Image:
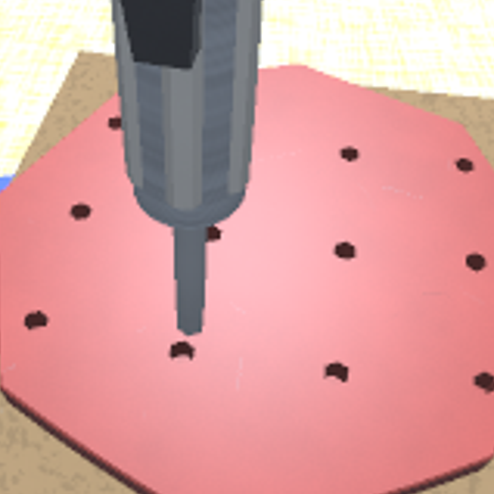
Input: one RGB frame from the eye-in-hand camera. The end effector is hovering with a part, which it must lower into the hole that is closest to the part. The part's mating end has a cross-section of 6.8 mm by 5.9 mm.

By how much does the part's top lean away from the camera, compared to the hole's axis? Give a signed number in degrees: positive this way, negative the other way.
-1

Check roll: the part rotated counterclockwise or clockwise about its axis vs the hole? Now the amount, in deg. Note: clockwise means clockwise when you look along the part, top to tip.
Unclear from this view: somewhere between 23 degrees clockwise and 9 degrees counterclockwise. I'd look again from closer, or from another side.

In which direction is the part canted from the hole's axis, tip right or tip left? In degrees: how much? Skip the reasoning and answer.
0 degrees

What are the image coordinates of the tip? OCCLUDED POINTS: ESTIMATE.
(190, 325)

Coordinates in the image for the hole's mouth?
(182, 352)

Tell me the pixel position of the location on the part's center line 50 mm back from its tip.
(189, 197)

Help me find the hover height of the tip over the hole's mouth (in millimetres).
10.5 mm

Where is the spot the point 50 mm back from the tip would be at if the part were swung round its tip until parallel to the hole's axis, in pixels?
(191, 194)

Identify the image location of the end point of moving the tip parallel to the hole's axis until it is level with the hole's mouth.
(190, 345)
